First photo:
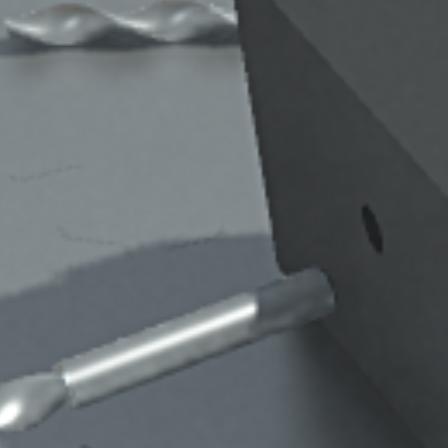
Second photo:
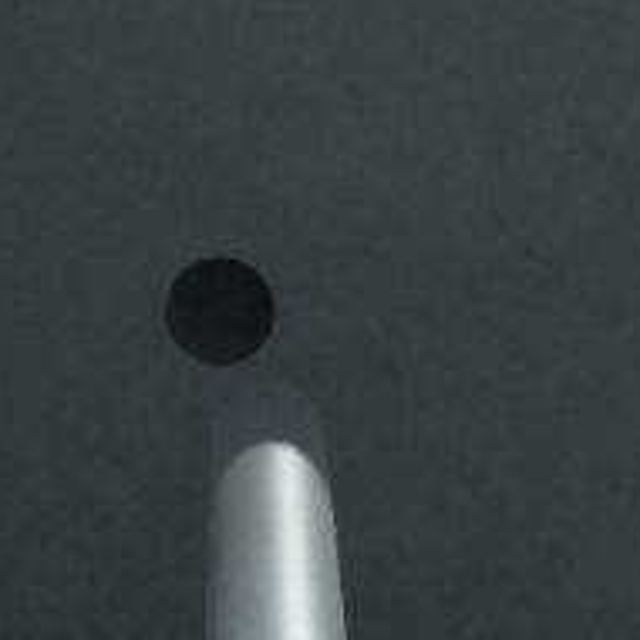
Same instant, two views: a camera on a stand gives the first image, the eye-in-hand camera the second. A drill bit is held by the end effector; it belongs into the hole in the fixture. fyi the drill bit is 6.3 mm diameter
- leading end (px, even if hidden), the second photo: (267, 431)
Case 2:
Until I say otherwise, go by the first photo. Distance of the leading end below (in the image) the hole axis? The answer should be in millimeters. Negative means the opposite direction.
+5.4
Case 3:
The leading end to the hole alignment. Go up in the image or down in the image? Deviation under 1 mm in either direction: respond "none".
up
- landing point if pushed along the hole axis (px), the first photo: (387, 269)
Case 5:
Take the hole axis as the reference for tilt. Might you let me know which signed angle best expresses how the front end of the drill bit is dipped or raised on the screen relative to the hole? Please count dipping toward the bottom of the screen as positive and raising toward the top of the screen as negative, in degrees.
-3.1°
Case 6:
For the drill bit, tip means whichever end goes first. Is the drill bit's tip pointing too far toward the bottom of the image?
No
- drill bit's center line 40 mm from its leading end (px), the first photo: (39, 397)
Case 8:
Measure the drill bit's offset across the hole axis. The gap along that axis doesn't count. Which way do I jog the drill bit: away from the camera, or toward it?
away
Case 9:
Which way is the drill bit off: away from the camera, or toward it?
toward
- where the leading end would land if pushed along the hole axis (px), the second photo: (279, 380)
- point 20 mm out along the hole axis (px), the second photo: (176, 437)
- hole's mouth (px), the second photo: (220, 311)
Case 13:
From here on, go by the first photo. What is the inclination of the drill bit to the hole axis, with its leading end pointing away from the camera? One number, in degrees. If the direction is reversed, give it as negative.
+5.3
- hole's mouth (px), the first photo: (372, 229)
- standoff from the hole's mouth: 8.2 mm
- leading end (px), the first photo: (327, 287)
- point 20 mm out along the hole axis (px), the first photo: (225, 274)
